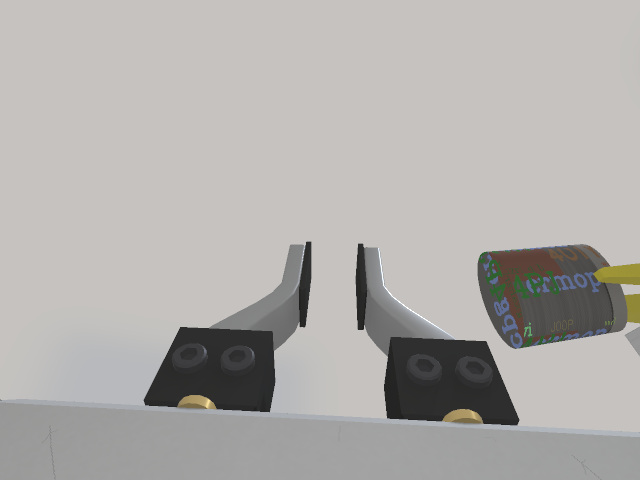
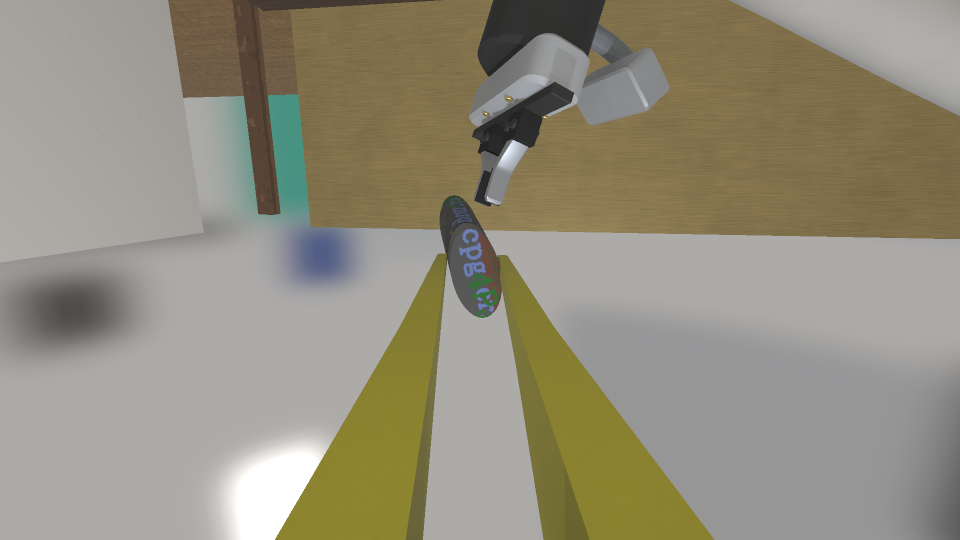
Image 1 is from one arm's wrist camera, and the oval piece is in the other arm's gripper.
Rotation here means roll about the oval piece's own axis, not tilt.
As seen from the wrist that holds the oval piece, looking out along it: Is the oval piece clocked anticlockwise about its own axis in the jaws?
yes
